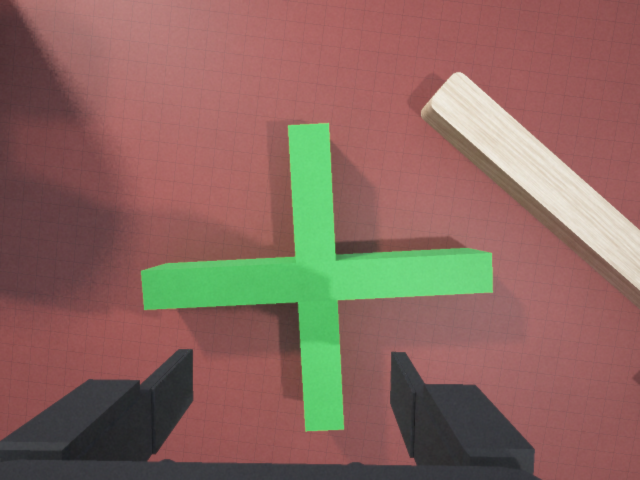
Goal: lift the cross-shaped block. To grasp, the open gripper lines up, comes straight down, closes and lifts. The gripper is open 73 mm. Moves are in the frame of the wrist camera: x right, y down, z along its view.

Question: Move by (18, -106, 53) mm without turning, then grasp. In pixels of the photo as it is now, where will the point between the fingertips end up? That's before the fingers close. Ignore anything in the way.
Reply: (333, 132)

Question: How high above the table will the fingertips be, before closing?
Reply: 10 mm

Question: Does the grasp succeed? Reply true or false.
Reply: true

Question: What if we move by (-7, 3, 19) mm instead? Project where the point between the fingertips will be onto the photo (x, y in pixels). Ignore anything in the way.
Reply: (277, 366)

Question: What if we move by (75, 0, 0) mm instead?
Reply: (495, 376)

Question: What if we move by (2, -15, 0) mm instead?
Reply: (297, 335)

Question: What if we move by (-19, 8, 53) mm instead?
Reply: (263, 353)

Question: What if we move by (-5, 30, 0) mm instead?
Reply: (279, 456)

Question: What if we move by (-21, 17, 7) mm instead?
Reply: (239, 412)
